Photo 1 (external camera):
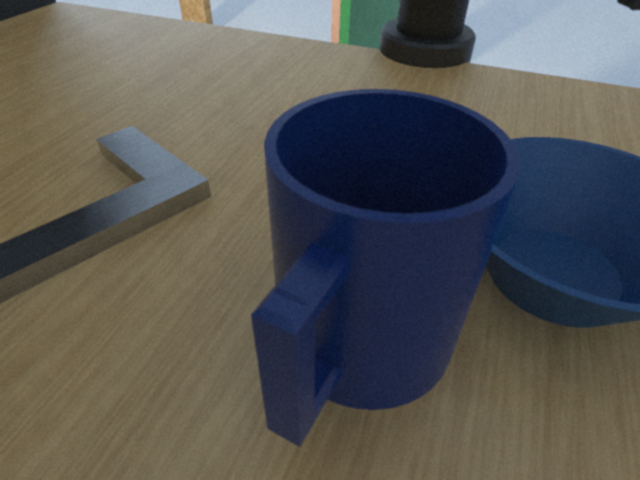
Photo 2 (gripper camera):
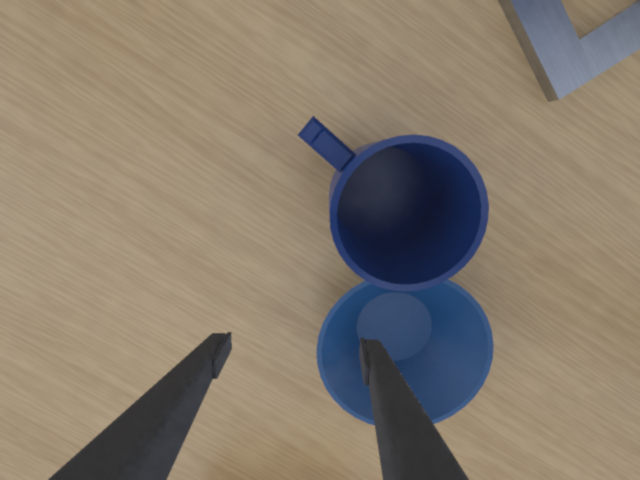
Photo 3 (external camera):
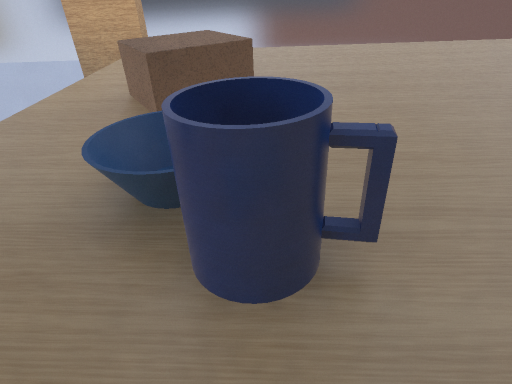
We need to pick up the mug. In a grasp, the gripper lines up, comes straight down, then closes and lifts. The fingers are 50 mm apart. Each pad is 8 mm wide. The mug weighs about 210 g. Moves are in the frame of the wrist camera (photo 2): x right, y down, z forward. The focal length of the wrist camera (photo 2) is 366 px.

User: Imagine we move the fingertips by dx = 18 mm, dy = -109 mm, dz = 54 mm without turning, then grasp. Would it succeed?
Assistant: No.

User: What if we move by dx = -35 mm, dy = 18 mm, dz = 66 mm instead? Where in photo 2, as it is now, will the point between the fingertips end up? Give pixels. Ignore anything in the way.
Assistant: (242, 342)

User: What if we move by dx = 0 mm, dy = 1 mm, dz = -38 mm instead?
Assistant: (287, 382)

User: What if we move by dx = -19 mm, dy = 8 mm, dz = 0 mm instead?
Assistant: (247, 363)

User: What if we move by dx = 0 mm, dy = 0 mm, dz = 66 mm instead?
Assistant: (303, 310)
